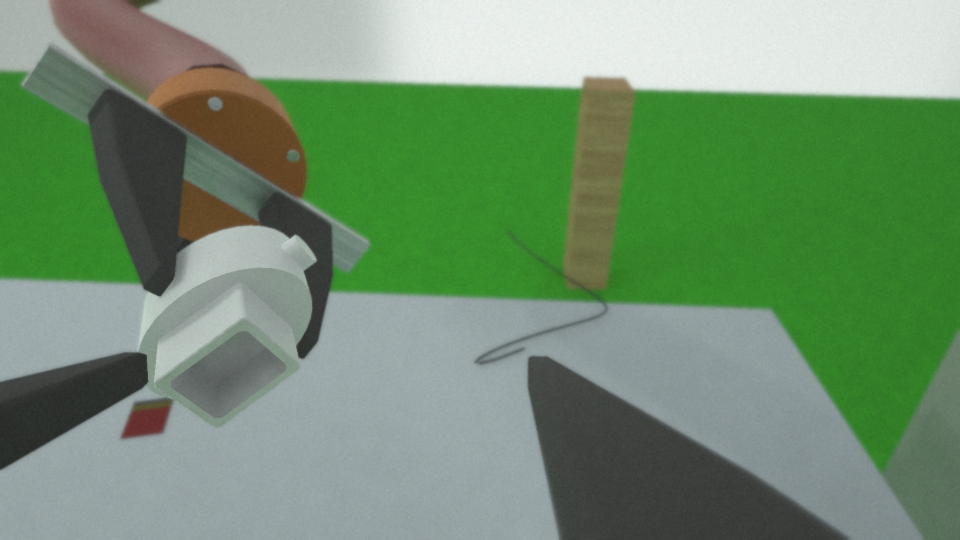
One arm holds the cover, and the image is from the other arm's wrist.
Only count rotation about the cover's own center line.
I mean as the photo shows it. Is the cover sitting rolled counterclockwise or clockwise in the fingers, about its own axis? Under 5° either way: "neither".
Clockwise
